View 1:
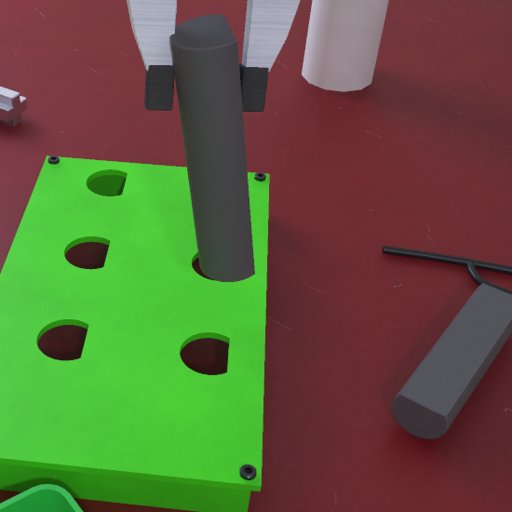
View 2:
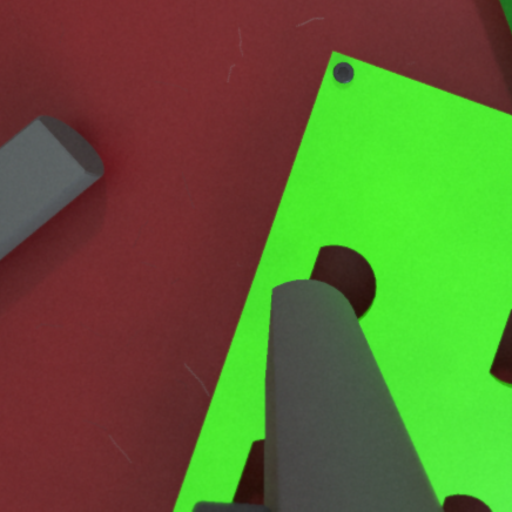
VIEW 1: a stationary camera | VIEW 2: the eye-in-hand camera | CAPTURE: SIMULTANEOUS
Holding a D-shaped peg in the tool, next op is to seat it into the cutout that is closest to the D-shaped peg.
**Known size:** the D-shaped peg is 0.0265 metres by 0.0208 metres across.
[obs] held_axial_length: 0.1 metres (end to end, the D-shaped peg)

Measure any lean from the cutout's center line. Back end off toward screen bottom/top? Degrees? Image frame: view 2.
Toward screen bottom, 2°
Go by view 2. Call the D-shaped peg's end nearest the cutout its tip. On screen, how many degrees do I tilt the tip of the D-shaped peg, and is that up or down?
2°, down
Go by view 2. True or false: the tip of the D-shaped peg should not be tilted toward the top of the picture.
True
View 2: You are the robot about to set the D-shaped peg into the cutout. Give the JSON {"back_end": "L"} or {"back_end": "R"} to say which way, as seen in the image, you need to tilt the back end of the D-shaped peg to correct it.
{"back_end": "L"}
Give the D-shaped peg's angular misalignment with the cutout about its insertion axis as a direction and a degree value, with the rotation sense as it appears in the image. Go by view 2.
anticlockwise 14 deg
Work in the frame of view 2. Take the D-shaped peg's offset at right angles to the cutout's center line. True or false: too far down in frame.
False
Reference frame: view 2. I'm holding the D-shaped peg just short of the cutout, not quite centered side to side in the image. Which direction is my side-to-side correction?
Rightward.
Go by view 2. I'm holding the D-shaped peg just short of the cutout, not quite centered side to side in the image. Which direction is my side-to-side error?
Leftward.
